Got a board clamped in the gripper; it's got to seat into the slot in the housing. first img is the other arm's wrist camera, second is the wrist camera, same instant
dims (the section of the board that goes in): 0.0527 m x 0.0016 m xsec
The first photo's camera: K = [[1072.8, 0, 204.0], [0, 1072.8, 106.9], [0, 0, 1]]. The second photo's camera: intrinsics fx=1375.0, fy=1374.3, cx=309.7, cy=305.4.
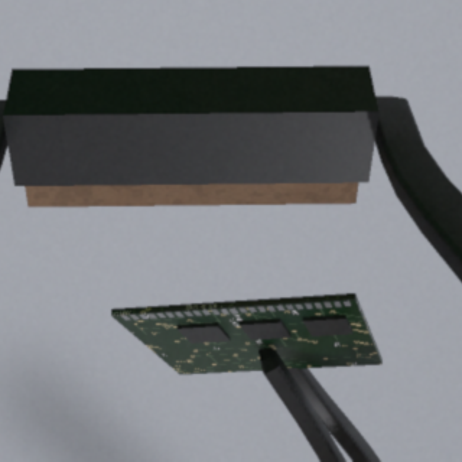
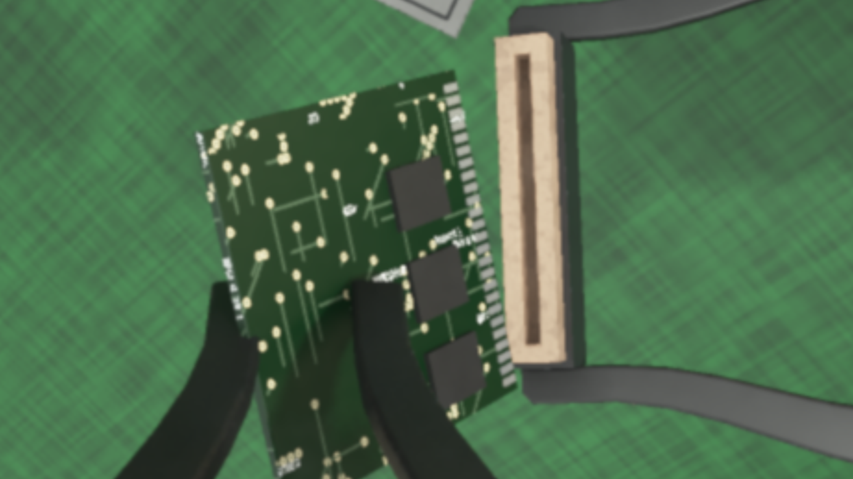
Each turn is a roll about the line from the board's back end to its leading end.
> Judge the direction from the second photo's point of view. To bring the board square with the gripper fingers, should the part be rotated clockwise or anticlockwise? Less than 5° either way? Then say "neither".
clockwise
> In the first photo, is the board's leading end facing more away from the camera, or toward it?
toward
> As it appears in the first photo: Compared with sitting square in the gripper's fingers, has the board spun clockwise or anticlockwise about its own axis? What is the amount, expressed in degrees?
clockwise, 17°
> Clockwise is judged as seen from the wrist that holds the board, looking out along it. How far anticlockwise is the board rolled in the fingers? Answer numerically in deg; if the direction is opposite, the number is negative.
17
